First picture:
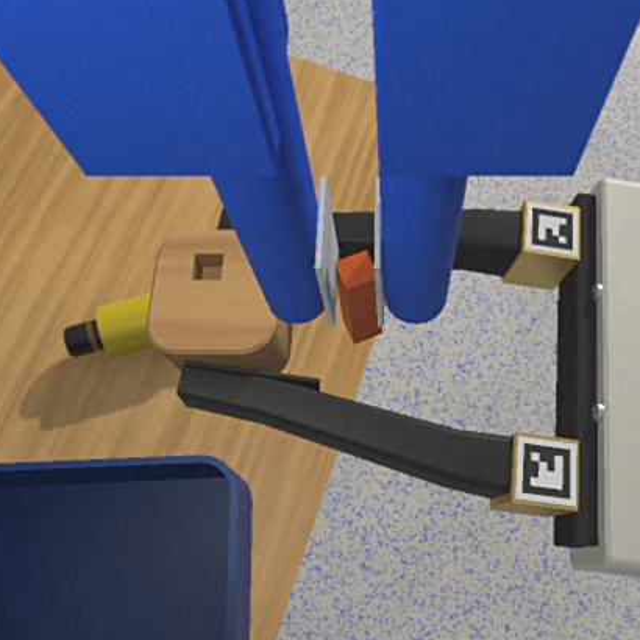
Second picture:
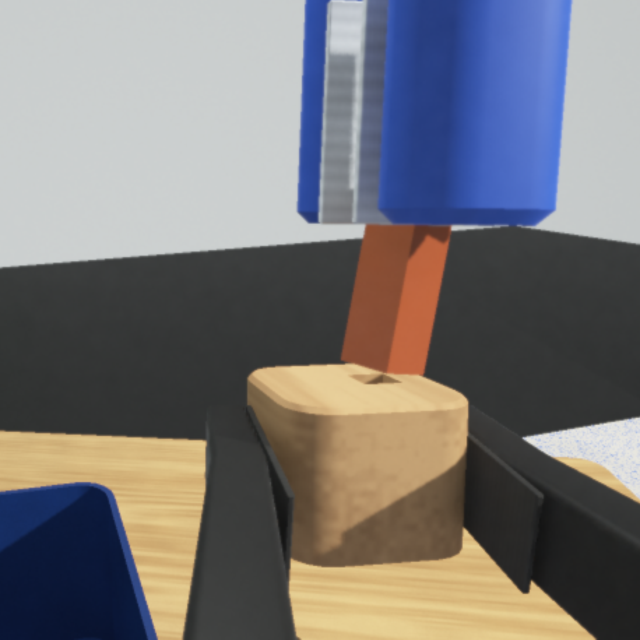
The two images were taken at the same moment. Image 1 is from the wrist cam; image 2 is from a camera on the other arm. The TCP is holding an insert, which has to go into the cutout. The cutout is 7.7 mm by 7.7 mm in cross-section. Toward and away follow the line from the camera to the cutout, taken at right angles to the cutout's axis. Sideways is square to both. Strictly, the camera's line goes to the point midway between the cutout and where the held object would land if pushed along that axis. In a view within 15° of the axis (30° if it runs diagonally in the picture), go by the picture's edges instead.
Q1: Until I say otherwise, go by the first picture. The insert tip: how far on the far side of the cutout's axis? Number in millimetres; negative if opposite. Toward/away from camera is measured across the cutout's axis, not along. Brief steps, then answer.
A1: The first picture: leading end at (362, 326), cutout at (207, 266)
The second picture: leading end at (381, 367), cutout at (374, 378)
Let g be the gap along the axis, d the offset away from the first picture's camera, and s the offset to the right in the first picture
s ≈ 28.8 mm
In the first picture it looks -29.8 mm out along the axis: 0.47 g + 0.87 d - 0.15 s = -29.8
In the second picture it looks 1.5 mm out along the axis: 0.97 g + 0.18 d - 0.14 s = 1.5
Solving: g = 12.4 mm, d = -36.0 mm
Answer: -36.0
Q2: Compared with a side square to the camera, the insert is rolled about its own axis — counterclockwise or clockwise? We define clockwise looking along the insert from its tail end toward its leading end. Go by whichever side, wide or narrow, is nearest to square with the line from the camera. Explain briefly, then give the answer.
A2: Across its leading end, its midline runs from (348, 332) to (376, 320)
Square to the camera, that would run from (347, 328) to (378, 324)
So it's rolled about 17° counterclockwise
Answer: Counterclockwise
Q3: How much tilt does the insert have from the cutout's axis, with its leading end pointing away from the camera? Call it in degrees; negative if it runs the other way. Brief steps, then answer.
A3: If it were straight, the insert would be seen about 19° from end-on
It's seen about 29° from end-on
Its tail end leans 29 - 19 = 10° farther from the camera, so its leading end points closer to the camera
Answer: -10
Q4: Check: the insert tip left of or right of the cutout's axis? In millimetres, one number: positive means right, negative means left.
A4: 28.8
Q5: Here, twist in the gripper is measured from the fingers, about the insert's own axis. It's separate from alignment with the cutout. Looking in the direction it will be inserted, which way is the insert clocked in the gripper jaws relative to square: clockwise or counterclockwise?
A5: Counterclockwise
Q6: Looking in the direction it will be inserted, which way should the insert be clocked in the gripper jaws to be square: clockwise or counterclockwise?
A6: Clockwise
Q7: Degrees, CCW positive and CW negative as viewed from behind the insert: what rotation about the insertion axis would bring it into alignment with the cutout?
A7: -24°
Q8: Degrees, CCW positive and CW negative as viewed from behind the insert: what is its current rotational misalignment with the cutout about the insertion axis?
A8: 24°
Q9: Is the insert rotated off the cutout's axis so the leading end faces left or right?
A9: Left
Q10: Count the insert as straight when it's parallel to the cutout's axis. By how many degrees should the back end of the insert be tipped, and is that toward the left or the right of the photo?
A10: 4°, toward the left.
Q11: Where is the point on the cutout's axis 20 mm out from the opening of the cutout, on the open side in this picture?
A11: (186, 232)
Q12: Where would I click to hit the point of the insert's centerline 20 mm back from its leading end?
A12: (357, 280)
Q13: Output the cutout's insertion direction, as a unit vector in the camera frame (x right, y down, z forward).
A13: [0.00, 0.40, 0.92]
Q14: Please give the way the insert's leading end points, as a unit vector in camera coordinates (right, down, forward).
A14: [0.01, 0.55, 0.84]
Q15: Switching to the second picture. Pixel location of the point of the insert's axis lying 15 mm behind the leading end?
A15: (403, 252)
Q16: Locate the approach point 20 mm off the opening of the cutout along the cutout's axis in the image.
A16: (376, 277)
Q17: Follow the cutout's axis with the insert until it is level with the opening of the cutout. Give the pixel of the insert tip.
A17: (378, 459)
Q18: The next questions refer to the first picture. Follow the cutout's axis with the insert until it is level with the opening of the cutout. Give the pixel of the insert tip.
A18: (364, 342)
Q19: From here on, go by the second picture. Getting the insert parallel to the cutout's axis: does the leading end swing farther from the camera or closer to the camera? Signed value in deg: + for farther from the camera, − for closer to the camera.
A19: 5
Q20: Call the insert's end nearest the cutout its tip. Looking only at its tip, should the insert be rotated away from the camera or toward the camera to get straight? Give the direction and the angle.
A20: Away from the camera, 5°
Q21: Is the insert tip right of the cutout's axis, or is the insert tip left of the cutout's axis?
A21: Right
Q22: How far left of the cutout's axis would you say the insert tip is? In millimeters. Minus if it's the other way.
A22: -1.0
